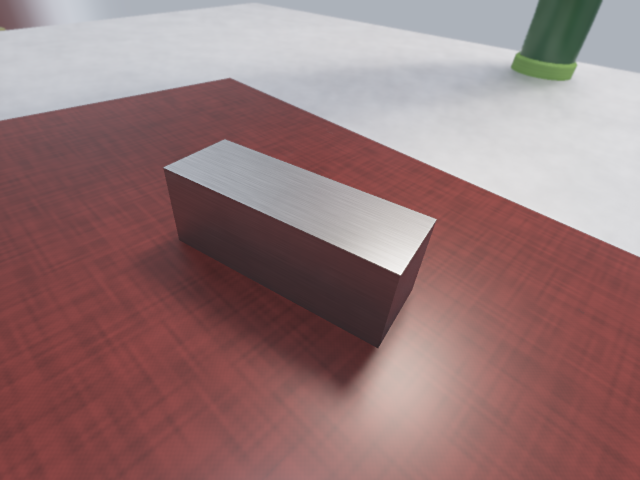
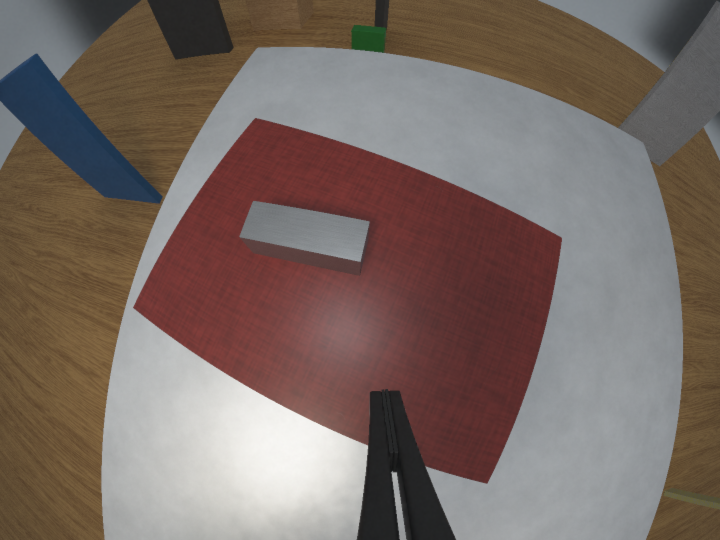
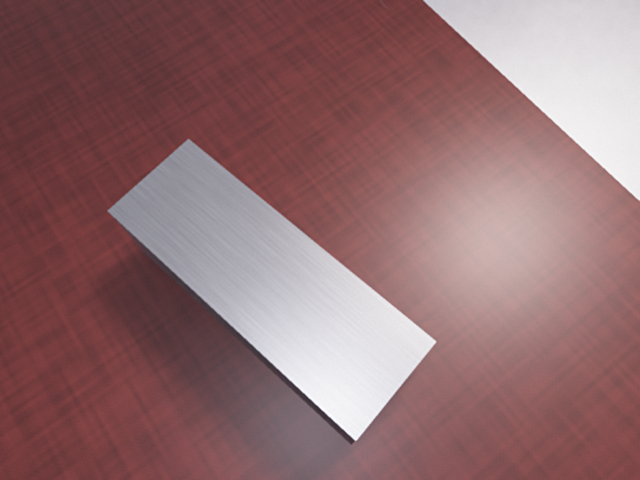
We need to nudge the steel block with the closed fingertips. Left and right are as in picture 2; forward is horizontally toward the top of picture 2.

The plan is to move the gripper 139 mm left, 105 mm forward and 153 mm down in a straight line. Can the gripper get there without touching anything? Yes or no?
Yes
